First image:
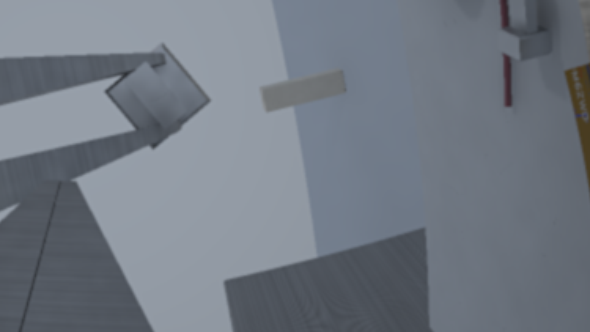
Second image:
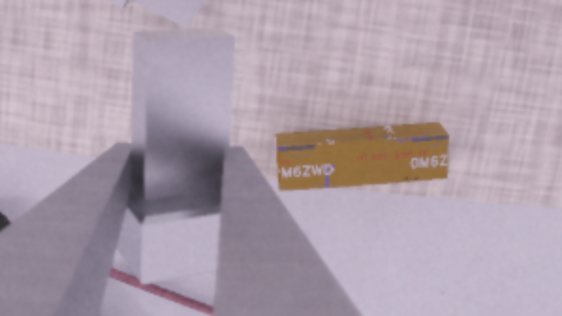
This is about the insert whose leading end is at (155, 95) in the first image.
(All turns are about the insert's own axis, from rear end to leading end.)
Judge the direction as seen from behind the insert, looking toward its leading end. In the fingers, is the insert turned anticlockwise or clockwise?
Clockwise

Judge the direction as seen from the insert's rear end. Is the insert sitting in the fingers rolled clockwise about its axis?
Yes

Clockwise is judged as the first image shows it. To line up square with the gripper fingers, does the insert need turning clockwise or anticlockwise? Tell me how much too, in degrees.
Clockwise, 27°

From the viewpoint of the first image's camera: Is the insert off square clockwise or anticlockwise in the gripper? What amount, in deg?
Anticlockwise, 27°
